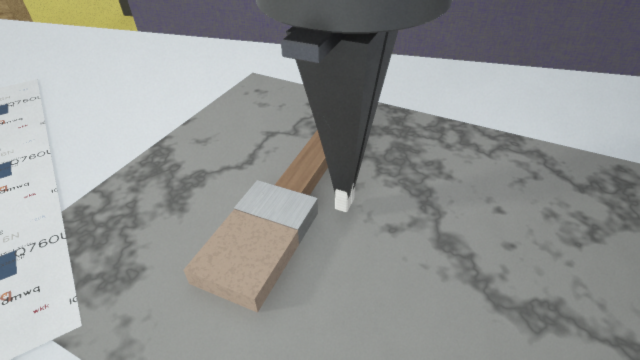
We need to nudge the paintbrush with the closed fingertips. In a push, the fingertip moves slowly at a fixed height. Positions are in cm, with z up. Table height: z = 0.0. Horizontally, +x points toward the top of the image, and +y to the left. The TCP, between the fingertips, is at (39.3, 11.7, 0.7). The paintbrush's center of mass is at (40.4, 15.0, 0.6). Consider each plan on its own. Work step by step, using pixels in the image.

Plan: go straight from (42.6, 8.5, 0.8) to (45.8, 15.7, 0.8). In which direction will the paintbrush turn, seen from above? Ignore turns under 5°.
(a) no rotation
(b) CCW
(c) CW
Center of mass: (290, 192)
Path: (390, 165) to (285, 138)
Looking along the push, its line passes 4.7 cm right of the center of mass.
Pushing on the right turns it counterclockwise.
Answer: b

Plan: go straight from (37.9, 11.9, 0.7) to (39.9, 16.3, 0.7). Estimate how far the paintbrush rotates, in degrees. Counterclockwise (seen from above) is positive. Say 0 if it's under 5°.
Center of mass: (290, 192)
Path: (342, 220) to (267, 197)
Looking along the push, its line passes 1.0 cm left of the center of mass.
Pushing on the left turns it clockwise.
Answer: -17

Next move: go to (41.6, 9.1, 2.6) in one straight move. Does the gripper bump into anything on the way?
Path of the gripper's tip: (344, 203) to (386, 153)
Height above the table: 0.7 cm to 2.6 cm
Nothing is in the way.
Answer: No

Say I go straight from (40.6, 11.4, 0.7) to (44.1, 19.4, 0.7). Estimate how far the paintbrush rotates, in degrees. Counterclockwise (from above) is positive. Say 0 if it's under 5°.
Center of mass: (290, 192)
Path: (348, 188) to (229, 154)
Looking along the push, its line passes 1.6 cm right of the center of mass.
Pushing on the right turns it counterclockwise.
Answer: 43

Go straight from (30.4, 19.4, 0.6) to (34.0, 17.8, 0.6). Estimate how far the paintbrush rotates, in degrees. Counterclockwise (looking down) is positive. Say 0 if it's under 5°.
Center of mass: (290, 192)
Path: (175, 353) to (227, 281)
The line of the push goes through the center of mass.
That leaves almost no lever to turn it.
Answer: 0
